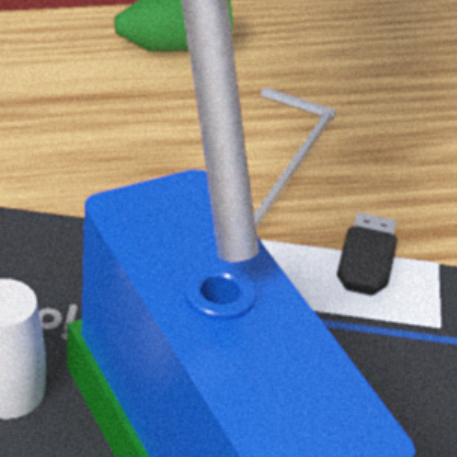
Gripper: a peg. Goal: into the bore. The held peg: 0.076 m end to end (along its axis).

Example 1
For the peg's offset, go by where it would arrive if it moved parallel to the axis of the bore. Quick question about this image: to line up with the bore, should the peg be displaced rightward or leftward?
It should be displaced leftward.
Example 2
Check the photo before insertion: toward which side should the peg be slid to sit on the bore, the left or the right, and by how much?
The left, 3 mm
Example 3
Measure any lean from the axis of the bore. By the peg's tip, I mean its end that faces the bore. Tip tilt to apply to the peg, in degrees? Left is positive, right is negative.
+15°
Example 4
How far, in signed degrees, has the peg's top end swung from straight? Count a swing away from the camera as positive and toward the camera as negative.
+16°
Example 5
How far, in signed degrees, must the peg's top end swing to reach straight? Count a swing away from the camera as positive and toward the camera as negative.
-16°
